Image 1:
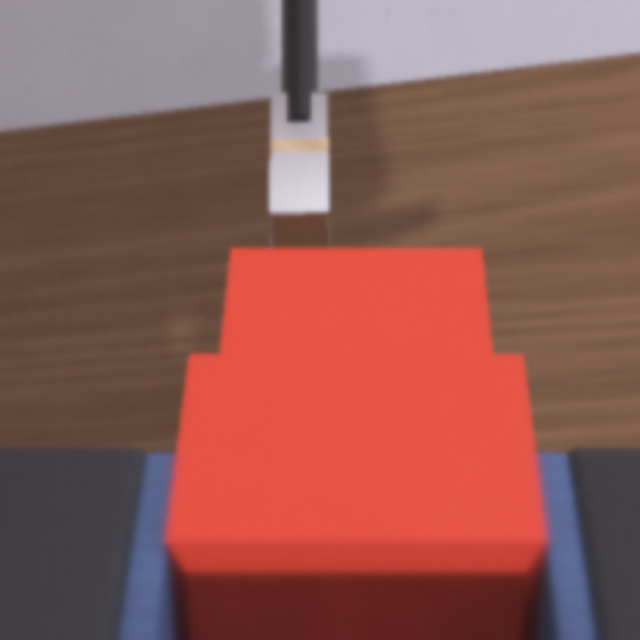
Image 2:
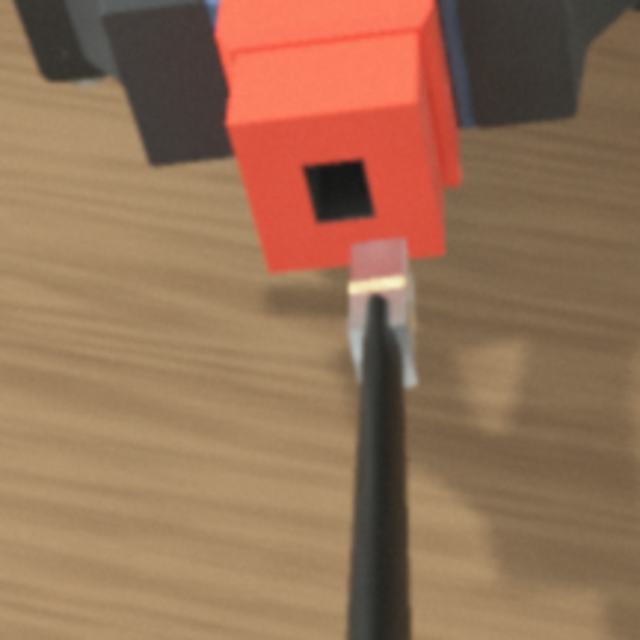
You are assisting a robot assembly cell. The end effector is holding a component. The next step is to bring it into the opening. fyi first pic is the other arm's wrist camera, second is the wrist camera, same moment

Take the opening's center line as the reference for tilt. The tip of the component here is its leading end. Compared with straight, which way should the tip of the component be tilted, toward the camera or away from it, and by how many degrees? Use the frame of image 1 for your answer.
Toward the camera, 10°

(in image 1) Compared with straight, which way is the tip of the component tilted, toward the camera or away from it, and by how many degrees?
Away from the camera, 10°

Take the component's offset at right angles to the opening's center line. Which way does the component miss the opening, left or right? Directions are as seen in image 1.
left

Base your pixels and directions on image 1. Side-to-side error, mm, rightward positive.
-4.0 mm

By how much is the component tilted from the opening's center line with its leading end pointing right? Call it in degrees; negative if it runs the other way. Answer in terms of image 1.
2

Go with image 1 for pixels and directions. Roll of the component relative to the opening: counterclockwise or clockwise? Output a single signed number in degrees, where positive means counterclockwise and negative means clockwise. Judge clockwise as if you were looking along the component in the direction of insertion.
0

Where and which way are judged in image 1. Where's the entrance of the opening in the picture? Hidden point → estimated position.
[356, 349]

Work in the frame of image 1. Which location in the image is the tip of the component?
[299, 237]

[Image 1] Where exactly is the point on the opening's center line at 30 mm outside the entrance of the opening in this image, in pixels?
[356, 84]

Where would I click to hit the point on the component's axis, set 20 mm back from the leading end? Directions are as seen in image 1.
[299, 43]

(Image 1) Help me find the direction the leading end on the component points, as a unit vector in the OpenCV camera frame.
[0.03, 0.63, -0.78]

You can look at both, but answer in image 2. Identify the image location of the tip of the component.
[384, 268]

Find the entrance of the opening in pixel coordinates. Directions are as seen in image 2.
[339, 191]

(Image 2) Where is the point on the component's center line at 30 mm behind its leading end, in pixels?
[381, 539]

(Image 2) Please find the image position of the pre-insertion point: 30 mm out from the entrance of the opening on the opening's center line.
[326, 476]

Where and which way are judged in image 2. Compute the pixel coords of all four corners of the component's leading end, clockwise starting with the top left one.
[352, 242], [404, 235], [415, 294], [364, 300]

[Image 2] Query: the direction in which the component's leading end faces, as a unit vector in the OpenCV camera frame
[0.00, -0.50, 0.87]

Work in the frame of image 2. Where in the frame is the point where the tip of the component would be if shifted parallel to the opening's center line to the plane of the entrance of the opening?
[385, 181]

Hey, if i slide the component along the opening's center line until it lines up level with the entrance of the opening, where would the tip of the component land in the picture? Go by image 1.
[294, 343]

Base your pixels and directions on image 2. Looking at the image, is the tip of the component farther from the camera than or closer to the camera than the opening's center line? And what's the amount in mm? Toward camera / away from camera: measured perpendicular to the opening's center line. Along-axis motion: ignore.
closer, 1.3 mm

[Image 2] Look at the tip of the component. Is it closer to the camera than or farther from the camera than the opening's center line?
closer
